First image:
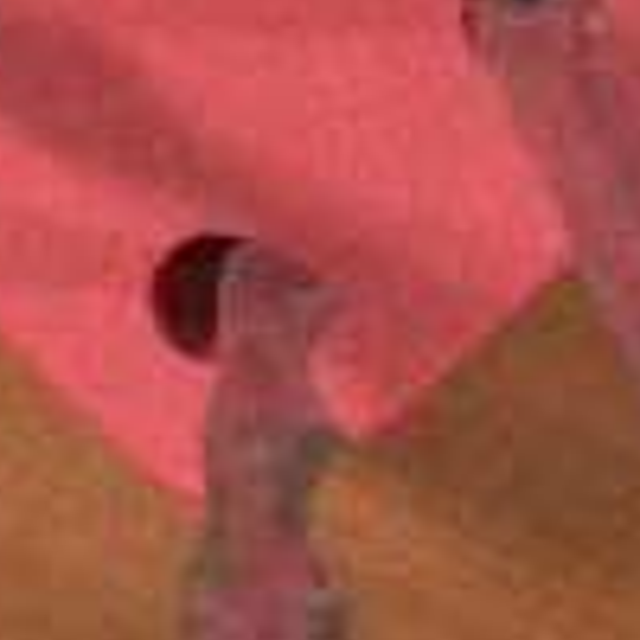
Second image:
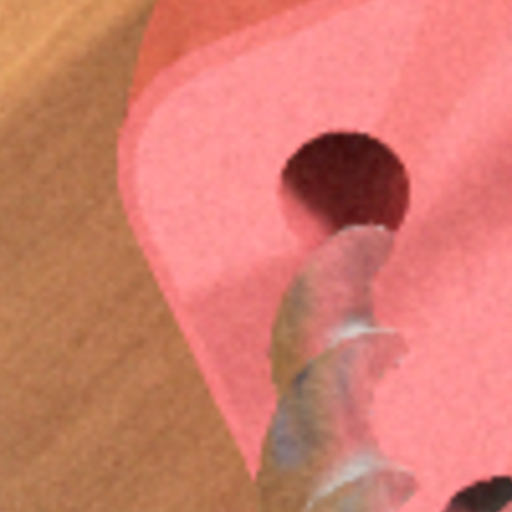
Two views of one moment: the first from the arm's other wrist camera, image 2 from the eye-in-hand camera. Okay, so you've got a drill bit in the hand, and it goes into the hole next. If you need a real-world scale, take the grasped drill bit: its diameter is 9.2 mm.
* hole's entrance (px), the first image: (216, 299)
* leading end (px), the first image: (284, 285)
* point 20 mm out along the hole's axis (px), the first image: (218, 395)
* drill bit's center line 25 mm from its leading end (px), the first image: (278, 423)
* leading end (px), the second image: (341, 265)
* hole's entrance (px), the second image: (343, 193)
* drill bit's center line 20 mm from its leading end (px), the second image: (339, 357)
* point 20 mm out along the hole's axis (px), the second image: (348, 292)
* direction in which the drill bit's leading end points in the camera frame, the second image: [0.02, -0.25, 0.97]
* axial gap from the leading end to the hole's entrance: 1.7 mm
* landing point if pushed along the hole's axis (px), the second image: (340, 257)
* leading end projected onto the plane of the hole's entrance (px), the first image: (283, 278)

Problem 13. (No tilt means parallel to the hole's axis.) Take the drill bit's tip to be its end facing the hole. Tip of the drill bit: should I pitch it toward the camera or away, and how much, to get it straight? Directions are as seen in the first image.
Away, 2°

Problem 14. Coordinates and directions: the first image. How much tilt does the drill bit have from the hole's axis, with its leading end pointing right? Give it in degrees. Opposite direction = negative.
3

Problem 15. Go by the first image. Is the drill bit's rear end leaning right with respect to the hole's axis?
no

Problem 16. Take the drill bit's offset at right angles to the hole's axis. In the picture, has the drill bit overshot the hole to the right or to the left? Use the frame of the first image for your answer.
It has overshot to the right.

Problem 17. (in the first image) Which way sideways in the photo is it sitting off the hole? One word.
right

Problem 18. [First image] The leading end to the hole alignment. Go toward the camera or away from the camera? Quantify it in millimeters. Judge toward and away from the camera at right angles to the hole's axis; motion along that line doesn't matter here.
1.2 mm away
